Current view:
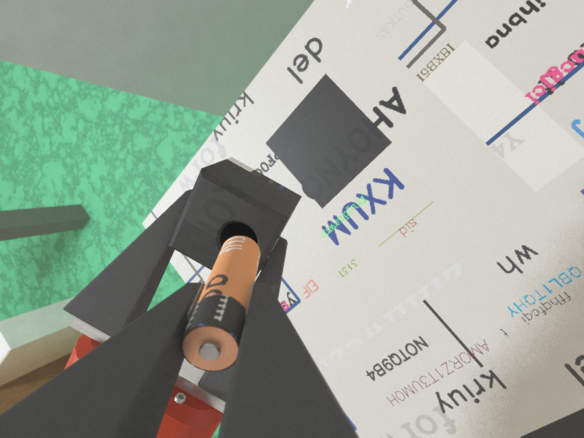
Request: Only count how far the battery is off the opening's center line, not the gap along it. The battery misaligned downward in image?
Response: No
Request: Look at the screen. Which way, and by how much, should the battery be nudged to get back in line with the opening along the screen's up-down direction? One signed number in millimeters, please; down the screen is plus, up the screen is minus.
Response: +1.5 mm
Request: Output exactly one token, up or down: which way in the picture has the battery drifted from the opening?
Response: up
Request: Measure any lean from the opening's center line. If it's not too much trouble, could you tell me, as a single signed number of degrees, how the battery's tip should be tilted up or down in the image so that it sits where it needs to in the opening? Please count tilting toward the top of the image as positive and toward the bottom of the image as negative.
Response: -4°
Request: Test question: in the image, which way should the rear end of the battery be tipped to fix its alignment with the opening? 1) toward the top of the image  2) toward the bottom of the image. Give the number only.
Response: 1
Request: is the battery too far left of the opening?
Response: no
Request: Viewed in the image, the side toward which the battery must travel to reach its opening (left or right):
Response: Left
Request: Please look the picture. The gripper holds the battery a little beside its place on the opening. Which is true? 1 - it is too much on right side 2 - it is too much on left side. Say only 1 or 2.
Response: 1
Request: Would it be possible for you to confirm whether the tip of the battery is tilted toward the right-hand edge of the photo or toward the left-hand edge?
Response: It is tilted toward the left-hand edge.
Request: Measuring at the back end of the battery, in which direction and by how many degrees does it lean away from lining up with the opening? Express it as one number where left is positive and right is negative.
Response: -9°
